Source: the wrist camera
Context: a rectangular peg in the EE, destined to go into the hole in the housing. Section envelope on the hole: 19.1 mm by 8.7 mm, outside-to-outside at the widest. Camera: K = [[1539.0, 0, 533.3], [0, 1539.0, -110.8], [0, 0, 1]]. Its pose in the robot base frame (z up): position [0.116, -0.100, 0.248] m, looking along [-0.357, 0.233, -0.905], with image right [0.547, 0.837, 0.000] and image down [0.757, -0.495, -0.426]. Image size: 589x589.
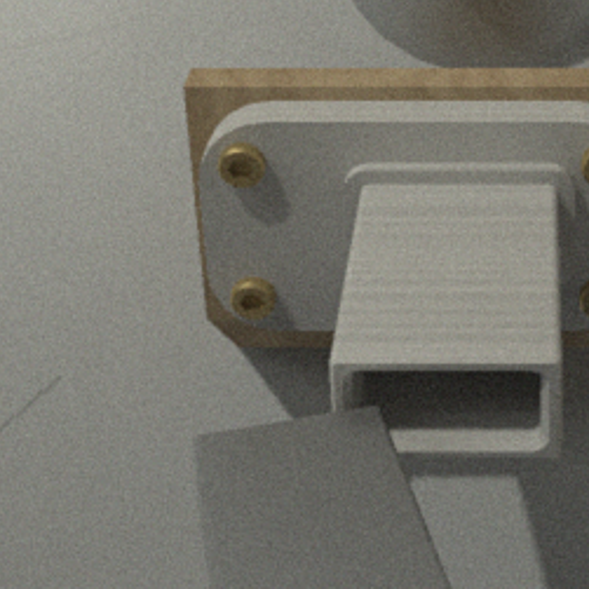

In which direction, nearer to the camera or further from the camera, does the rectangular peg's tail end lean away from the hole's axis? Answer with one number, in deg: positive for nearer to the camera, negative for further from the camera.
16

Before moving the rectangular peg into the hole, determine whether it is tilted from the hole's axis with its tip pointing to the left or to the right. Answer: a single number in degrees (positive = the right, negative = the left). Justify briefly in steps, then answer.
Tip at (289,453)
10 mm back along its center line: (303,507)
If it were straight, that would be at (273,531)
The difference has a component of 26.5 px to the right
At about 10.89 px/mm, that's 26.5 / 10.89 = 2.4 mm
Its tail end leans asin(2.4 / 10) = 14° that way, so its tip points to the left
So: -14

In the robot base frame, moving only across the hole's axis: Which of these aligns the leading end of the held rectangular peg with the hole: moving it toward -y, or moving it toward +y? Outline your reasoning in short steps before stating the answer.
Move to the right ≈ 14.9 mm, along [0.62, 0.77, -0.11]
Move further from the camera ≈ -3.4 mm, along [0.47, -0.49, -0.73]
y: 14.9 × 0.77 + -3.4 × -0.49 = 13.1 mm
So: +y

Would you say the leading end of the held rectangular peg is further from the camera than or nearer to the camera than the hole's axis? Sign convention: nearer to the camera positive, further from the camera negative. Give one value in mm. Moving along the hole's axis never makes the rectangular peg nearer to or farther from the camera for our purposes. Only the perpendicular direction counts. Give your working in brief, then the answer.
Tip at (289,453), hole at (446,411)
Gap along the axis ≈ 4.6 mm
Pushed straight in, it lands at (296,420)
Its miss has a component of 26.8 px further from the camera
Scale that way ≈ 7.83 px/mm
Offset = 26.8 / 7.83 = 3.4 mm
So: -3.4

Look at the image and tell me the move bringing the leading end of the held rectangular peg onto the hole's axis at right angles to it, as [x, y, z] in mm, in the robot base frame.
[7.7, 13.2, 0.9]

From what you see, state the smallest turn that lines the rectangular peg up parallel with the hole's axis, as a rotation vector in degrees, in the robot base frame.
[17, 5, -12]

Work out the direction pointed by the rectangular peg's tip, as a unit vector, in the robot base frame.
[-0.60, 0.06, -0.79]
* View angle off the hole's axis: 41°
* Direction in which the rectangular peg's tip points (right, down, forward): [-0.28, -0.15, 0.95]
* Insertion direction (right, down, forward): [0.00, -0.39, 0.92]
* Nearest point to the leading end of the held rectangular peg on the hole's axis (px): (444,444)
